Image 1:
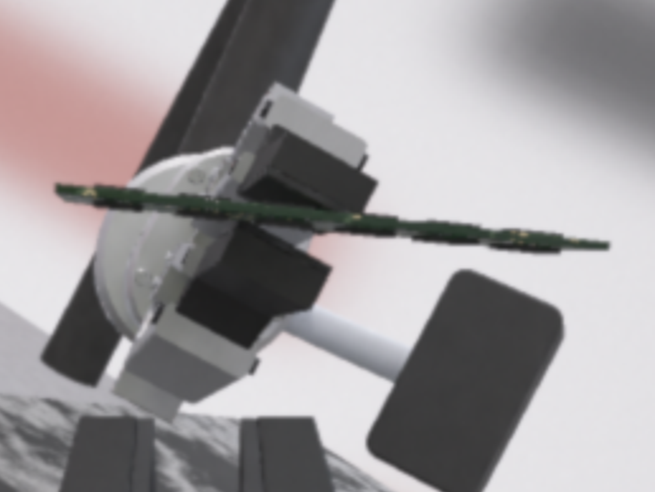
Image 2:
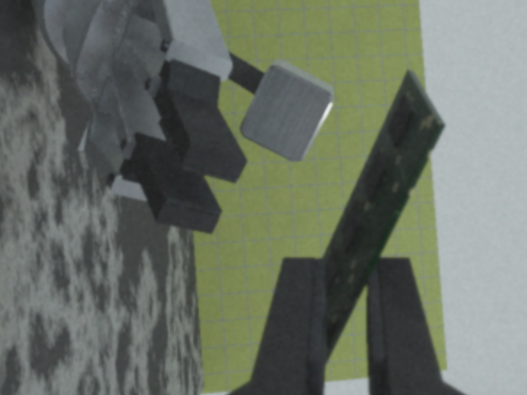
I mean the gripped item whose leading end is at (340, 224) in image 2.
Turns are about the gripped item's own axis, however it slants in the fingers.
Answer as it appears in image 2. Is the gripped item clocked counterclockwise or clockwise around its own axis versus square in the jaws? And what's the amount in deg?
clockwise, 22°
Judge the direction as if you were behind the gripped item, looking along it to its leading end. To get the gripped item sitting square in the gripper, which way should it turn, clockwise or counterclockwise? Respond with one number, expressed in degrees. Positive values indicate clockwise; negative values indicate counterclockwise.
-22
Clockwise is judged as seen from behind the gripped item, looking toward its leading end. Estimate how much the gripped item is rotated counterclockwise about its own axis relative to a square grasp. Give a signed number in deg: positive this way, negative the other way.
-22
